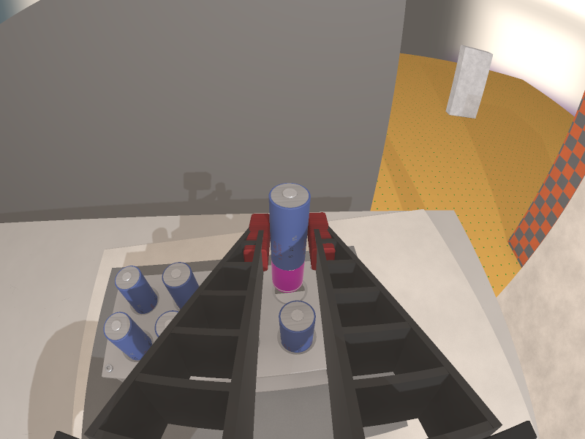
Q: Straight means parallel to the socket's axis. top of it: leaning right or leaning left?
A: right
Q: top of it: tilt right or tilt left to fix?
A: left
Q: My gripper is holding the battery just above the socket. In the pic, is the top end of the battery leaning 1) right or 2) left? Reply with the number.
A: 1
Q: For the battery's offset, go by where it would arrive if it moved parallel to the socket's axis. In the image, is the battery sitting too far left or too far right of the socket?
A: Left
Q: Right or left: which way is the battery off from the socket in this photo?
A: It's off to the left.
